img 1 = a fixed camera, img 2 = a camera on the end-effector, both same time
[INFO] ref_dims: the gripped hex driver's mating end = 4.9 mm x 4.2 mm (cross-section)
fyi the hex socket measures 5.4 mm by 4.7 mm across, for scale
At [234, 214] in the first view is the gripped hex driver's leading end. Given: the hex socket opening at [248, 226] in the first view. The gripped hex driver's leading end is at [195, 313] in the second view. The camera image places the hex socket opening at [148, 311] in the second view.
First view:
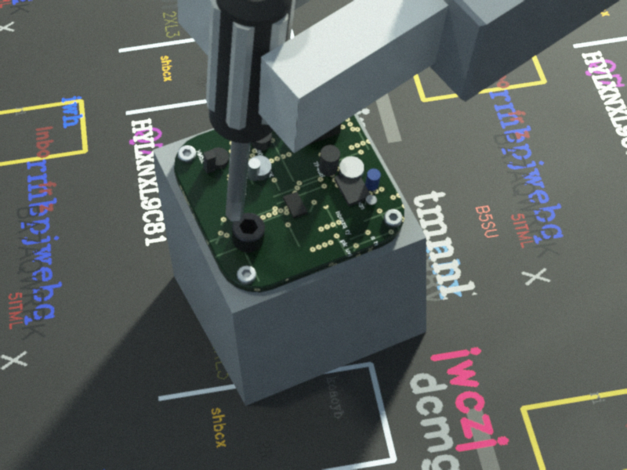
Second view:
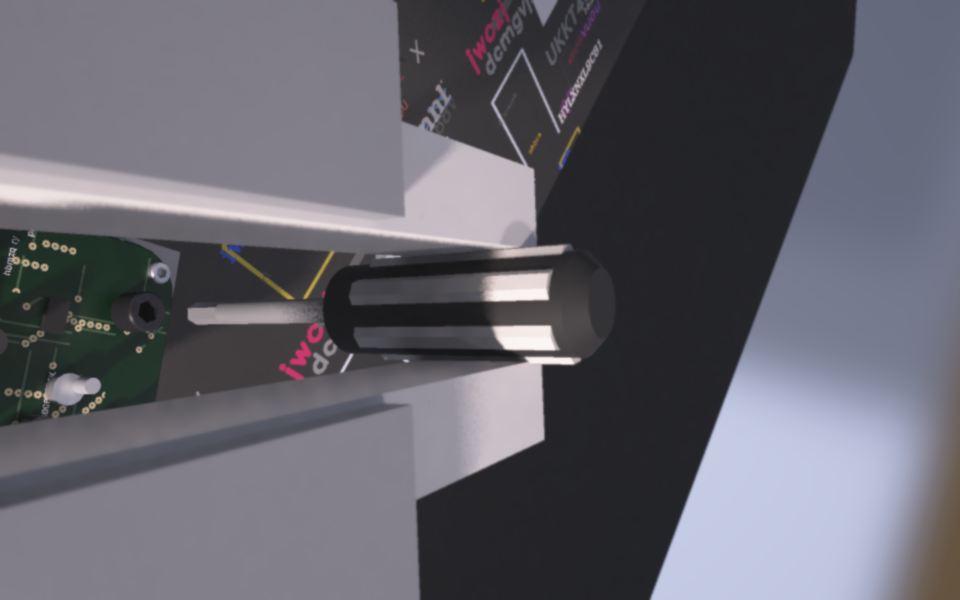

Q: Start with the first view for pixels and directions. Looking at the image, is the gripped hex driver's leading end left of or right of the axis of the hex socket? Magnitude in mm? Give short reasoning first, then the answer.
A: Tip at [234, 214], hex socket at [248, 226]
Gap along the axis ≈ 10.2 mm
Pushed straight in, it lands at [233, 232]
Its miss has a component of 14.6 px left
Scale that way ≈ 3.6 px/mm
Offset = 14.6 / 3.6 = 4.1 mm
=> 4.1 mm left

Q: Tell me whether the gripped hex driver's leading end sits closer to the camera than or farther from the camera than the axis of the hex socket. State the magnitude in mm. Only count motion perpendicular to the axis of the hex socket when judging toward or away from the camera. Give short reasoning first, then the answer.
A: The first view: tip at [234, 214], hex socket at [248, 226]
The second view: tip at [195, 313], hex socket at [148, 311]
Let g be the gap along the axis, d the offset away from the first view's camera, and s the offset to the right in the first view
s ≈ -4.1 mm
In the first view it looks 2.9 mm out along the axis: 0.48 g + 0.88 d + 0.01 s = 2.9
In the second view it looks 9.5 mm out along the axis: 0.57 g - 0.53 d - 0.63 s = 9.5
Solving: g = 10.1 mm, d = -2.2 mm
=> 2.2 mm closer

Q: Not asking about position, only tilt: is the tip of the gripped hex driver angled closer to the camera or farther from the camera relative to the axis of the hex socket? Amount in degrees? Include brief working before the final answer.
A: Tip at [234, 214]
50 mm back along its center line: [243, 109]
If it were straight, that would be at [238, 115]
The difference has a component of 5.8 px farther from the camera
At about 3.47 px/mm, that's 5.8 / 3.47 = 1.7 mm
Its back end leans asin(1.7 / 50) = 2° that way, so its tip points closer to the camera
=> 2 degrees closer

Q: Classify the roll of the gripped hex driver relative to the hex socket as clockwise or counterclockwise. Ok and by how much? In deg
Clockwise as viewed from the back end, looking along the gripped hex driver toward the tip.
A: 13 degrees counterclockwise

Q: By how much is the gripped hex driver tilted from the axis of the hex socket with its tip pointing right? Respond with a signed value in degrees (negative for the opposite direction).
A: -1
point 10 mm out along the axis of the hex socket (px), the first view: [249, 209]
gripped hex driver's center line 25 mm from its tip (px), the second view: [271, 311]
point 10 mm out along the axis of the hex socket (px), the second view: [177, 310]
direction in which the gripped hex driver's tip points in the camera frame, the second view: [-0.85, 0.03, 0.52]
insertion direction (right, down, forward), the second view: [-0.87, 0.04, 0.49]
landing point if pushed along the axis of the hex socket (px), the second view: [166, 314]

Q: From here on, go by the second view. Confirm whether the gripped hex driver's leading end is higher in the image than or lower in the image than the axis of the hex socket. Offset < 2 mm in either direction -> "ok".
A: ok

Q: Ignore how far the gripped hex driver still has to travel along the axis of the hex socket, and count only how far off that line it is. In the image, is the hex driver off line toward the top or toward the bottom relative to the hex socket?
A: Toward the bottom

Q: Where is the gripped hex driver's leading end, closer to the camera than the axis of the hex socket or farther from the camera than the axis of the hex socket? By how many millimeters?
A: 4.5 mm farther

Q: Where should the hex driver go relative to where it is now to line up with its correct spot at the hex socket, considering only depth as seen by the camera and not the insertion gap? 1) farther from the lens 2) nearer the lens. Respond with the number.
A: 2
